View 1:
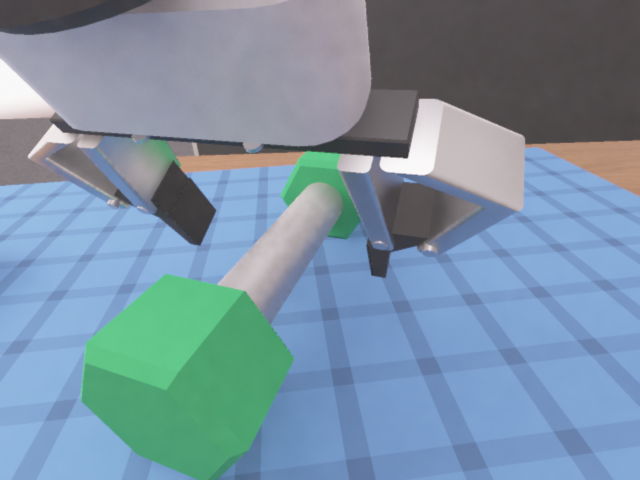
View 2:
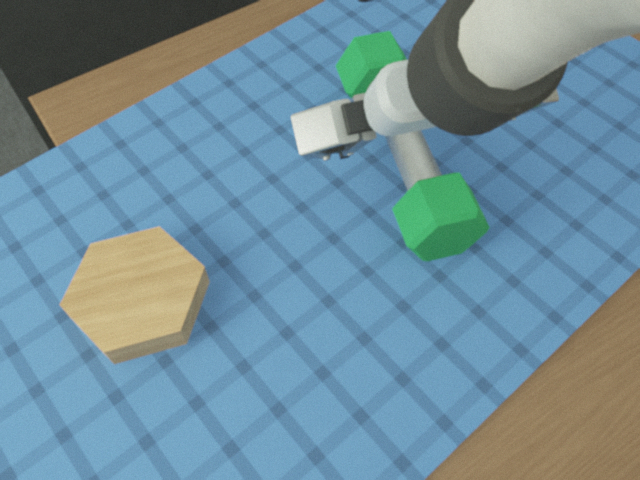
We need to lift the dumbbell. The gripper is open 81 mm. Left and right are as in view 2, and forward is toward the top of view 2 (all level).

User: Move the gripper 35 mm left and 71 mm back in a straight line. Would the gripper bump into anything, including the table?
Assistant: Yes.
